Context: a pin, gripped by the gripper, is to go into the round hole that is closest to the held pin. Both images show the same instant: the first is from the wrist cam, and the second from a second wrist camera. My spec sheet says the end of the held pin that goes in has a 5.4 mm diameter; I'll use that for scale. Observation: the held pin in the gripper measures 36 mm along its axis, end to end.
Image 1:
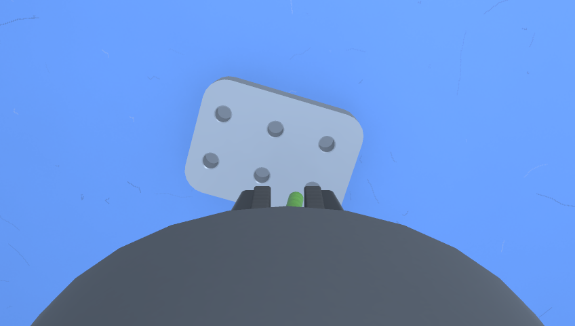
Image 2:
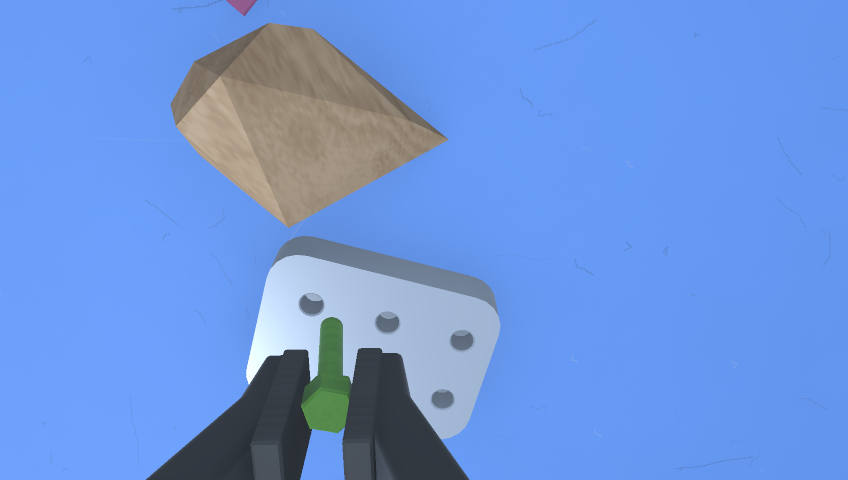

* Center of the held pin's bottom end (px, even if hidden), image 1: (296, 198)
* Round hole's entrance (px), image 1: (312, 190)
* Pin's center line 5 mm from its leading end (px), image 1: (294, 202)
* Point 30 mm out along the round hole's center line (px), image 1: (316, 218)
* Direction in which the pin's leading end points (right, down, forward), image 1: [0.09, -0.24, 0.97]
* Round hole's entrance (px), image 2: (311, 304)
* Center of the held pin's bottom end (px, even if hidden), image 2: (331, 326)
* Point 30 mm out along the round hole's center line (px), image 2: (293, 365)
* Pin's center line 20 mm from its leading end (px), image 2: (330, 369)
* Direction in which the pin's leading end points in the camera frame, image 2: [-0.10, -0.37, 0.93]
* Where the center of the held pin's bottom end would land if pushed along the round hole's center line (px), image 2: (336, 305)
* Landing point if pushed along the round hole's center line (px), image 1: (295, 189)
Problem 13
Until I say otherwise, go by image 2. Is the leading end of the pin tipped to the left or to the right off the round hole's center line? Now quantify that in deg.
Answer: Left, 5 deg
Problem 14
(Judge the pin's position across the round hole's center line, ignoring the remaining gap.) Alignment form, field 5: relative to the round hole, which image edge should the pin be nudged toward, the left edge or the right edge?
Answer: Left edge
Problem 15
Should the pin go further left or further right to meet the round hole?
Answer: left
